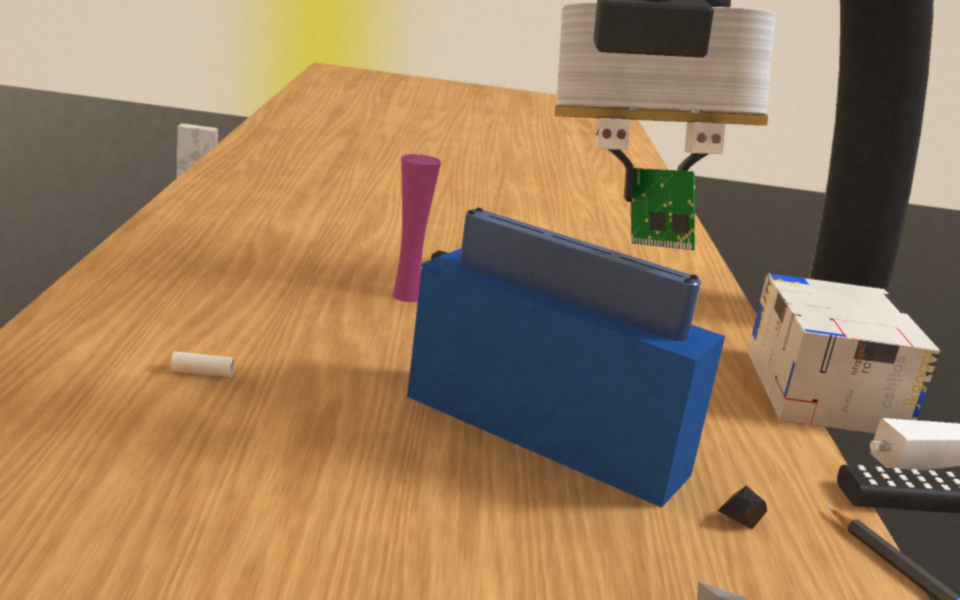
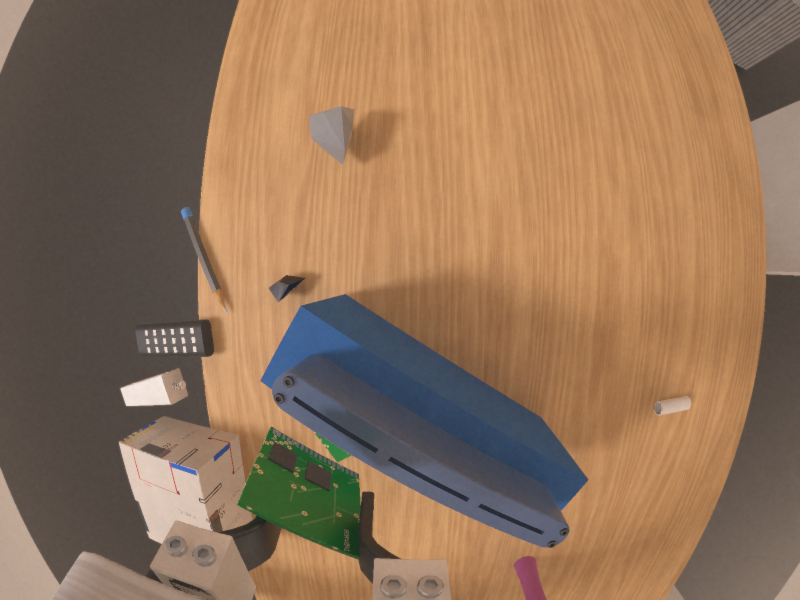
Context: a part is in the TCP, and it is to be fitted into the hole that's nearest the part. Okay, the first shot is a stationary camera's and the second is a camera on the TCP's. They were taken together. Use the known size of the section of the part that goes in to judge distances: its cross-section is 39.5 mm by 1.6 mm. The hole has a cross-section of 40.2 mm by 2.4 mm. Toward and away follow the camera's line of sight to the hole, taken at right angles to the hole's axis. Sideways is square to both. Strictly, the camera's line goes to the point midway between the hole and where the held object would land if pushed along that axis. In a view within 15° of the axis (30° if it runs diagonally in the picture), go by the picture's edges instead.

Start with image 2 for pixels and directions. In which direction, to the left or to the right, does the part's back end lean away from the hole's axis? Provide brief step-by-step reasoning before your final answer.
Leading end at (314, 452)
30 mm back along its center line: (306, 501)
If it were straight, that would be at (287, 496)
The difference has a component of 19.1 px to the right
At about 3.21 px/mm, that's 19.1 / 3.21 = 6.0 mm
Its back end leans asin(6.0 / 30) = 12° that way, so its leading end points to the left
Answer: right

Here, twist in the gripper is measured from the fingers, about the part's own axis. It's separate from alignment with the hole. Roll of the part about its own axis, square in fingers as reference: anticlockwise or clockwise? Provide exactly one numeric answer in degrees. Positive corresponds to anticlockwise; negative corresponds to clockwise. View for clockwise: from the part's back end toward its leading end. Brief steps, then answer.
Across its leading end, its midline runs from (270, 427) to (357, 474)
Square in the fingers, that would run from (265, 449) to (365, 454)
So it's rolled about 31° clockwise
Answer: -31

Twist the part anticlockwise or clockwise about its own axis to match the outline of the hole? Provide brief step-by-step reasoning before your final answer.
Across its leading end, its midline runs from (270, 427) to (357, 474)
Matched to the hole, that would run from (269, 429) to (358, 473)
So it's rolled about 2° clockwise
Answer: anticlockwise

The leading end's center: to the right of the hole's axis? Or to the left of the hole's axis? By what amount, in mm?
1.1 mm left

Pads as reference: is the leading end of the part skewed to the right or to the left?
left

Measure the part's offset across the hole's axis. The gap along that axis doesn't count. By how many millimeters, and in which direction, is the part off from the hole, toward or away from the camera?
9.7 mm away from the camera

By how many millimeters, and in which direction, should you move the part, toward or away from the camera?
9.7 mm toward the camera
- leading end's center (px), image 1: (662, 246)
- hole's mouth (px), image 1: (651, 266)
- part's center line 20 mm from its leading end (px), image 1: (662, 213)
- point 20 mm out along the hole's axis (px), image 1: (658, 234)
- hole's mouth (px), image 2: (334, 425)
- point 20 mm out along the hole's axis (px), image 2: (321, 448)
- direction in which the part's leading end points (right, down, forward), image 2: [-0.13, -0.13, 0.98]
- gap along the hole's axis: 10.5 mm
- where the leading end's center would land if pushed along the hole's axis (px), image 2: (322, 441)
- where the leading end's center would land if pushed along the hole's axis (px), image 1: (659, 263)

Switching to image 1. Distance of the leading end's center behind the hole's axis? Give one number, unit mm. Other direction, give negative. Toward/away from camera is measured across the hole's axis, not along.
+8.9

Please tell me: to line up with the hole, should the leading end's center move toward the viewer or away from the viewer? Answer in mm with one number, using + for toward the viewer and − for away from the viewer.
+8.9
